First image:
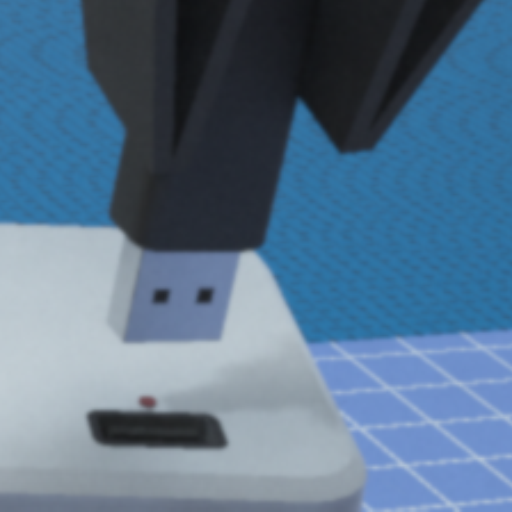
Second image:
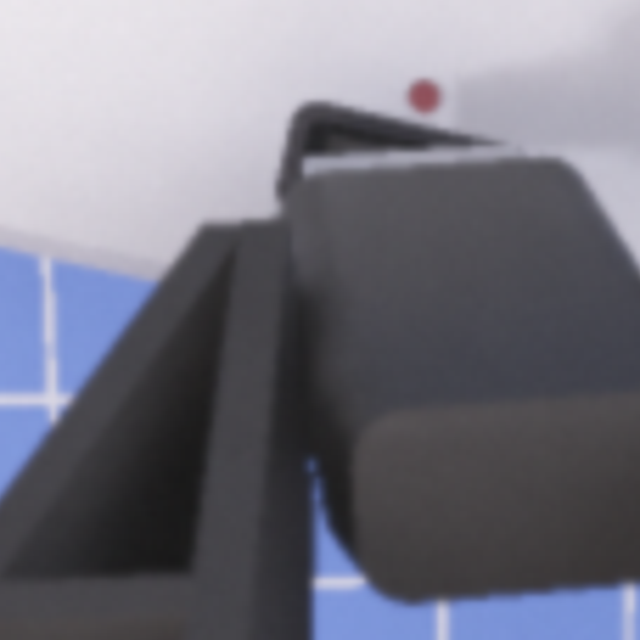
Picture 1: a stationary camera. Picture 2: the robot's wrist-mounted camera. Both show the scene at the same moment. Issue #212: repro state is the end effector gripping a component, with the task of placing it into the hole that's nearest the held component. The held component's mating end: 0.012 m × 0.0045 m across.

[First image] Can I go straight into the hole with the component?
No. Tilt the component's rear end 5.3 deg left and 2.1 deg closer to the camera, pivoting on its tip. Turn it 16.0 deg clockwise, as seen from its rear end. Move the component 2.1 mm closer to the camera. Then guide it straight in.
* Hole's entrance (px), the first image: [156, 429]
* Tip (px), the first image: [163, 332]
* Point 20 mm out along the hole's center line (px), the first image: [175, 264]
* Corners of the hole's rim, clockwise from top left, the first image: [95, 415], [208, 418], [218, 444], [103, 440]
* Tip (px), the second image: [413, 189]
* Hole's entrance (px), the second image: [404, 181]
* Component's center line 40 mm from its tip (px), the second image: [508, 431]
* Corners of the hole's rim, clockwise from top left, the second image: [310, 117], [516, 165], [496, 244], [292, 197]
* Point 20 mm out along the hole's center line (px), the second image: [402, 273]
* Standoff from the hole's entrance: 10.6 mm
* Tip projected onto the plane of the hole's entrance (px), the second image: [413, 146]
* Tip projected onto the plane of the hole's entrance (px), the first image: [153, 418]
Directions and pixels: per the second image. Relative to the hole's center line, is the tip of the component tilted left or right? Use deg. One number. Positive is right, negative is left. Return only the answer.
-5.7
